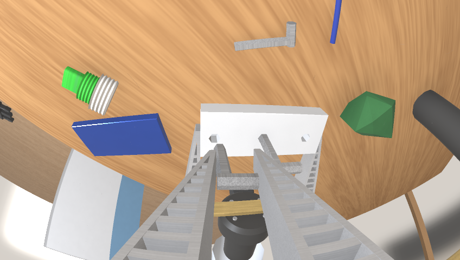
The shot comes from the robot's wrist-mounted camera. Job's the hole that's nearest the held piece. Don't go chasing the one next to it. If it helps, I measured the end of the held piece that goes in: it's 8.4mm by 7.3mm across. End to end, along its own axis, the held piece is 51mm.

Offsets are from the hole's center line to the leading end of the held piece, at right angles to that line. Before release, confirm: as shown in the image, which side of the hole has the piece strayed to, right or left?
Right
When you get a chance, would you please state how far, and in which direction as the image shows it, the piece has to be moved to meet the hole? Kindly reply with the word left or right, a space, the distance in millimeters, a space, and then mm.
left 2.6 mm
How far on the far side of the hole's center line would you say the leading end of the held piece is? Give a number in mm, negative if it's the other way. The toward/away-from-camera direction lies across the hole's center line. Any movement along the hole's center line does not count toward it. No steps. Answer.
-0.2
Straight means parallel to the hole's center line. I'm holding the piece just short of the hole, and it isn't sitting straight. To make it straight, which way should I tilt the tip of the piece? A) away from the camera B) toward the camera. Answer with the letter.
B
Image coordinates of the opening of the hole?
[214, 138]
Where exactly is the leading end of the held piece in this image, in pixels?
[219, 148]
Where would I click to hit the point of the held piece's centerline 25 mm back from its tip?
[222, 163]
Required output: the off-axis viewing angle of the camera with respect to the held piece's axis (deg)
20.9
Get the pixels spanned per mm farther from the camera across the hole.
1.1
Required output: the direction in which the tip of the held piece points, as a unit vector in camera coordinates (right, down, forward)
[-0.11, -0.27, 0.96]
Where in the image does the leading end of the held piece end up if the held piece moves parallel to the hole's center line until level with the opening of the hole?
[217, 137]
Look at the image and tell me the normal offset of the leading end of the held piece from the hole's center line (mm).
2.6
